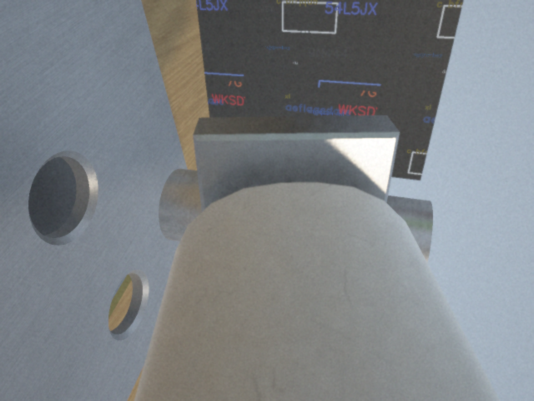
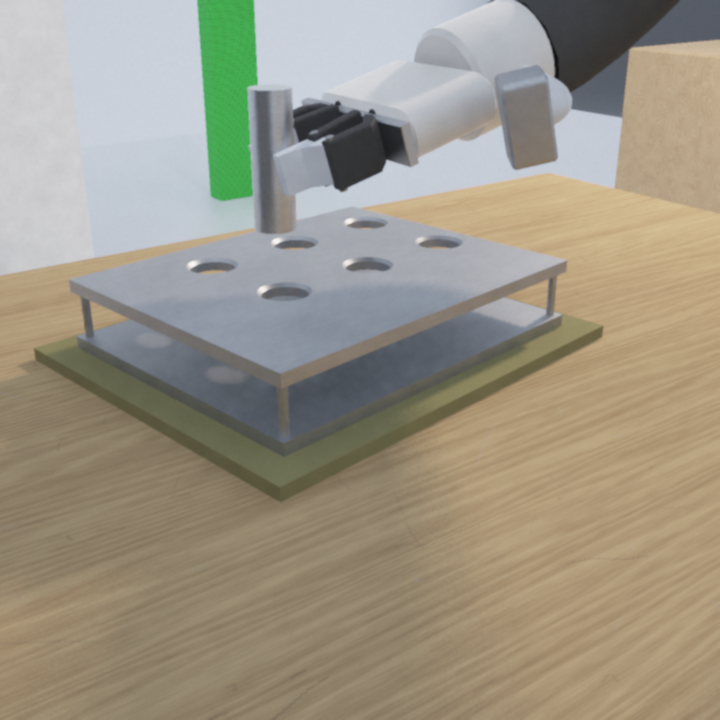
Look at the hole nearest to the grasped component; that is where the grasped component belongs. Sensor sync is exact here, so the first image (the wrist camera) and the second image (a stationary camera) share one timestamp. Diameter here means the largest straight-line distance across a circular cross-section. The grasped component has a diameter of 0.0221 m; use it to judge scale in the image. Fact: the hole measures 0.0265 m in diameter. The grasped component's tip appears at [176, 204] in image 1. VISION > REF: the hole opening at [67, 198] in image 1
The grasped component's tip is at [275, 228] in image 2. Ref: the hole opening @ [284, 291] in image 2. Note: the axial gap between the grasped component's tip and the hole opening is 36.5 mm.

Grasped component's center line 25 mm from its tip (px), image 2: [273, 181]
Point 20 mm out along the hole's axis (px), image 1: [122, 206]
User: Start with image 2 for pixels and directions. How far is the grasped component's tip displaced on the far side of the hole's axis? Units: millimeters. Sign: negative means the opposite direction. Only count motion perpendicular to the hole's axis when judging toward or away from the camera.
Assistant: -2.9
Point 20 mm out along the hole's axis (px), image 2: [283, 256]
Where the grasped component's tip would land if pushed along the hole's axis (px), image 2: [278, 293]
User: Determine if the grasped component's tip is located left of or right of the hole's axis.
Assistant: Left
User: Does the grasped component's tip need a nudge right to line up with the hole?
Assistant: Yes
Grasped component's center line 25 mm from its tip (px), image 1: [254, 216]
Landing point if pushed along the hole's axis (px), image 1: [75, 188]
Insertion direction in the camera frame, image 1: [-0.96, -0.14, 0.23]
